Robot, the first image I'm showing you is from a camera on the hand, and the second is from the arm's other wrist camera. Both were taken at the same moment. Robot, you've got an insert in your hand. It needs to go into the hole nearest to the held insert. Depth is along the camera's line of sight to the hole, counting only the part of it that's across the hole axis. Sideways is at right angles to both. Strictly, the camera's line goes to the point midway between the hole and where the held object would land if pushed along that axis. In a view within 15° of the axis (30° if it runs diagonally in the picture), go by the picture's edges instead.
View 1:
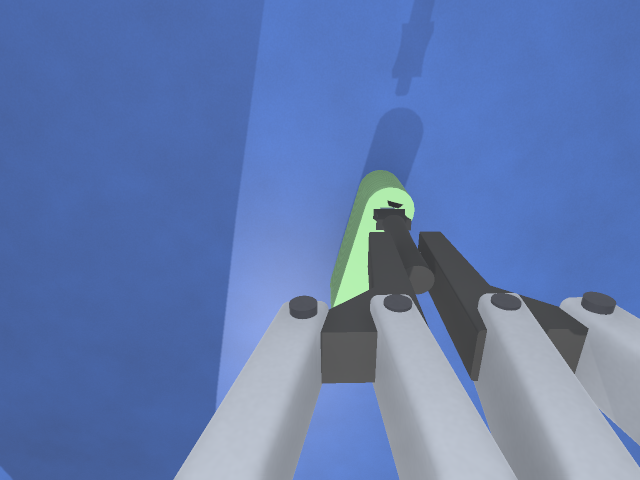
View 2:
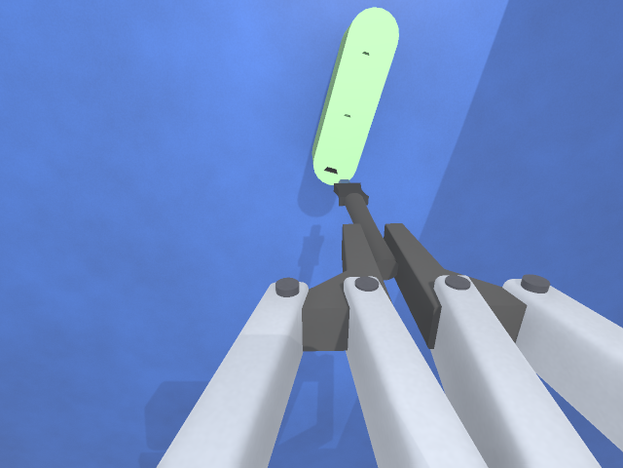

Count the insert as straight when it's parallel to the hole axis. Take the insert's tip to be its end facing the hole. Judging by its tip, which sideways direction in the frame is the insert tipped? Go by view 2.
Left

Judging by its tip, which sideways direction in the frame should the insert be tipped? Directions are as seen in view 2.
Right

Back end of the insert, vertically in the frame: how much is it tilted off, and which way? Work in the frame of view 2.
5°, down

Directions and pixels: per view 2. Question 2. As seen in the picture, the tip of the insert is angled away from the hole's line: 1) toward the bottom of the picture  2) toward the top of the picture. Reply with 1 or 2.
2

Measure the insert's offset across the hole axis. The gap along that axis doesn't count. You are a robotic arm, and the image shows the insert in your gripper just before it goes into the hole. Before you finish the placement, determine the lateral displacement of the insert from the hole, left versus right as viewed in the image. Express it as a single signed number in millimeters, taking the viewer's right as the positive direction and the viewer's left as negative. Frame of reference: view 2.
+4.9 mm

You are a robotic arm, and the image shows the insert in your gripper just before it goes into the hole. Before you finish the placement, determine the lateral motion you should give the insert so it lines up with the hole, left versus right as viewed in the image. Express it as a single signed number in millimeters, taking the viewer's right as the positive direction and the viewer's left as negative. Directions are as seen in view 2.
-4.9 mm

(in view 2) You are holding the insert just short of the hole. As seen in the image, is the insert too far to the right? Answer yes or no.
Yes

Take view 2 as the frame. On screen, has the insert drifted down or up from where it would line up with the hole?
Down

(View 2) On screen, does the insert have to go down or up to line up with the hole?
Up

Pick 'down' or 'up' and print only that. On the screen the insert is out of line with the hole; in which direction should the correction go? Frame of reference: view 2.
up

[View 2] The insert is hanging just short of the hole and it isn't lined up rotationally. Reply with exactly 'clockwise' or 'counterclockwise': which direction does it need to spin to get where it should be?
clockwise

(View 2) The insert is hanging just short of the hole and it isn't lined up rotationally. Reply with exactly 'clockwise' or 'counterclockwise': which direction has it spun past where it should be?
counterclockwise

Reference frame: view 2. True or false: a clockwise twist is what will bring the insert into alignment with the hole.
True
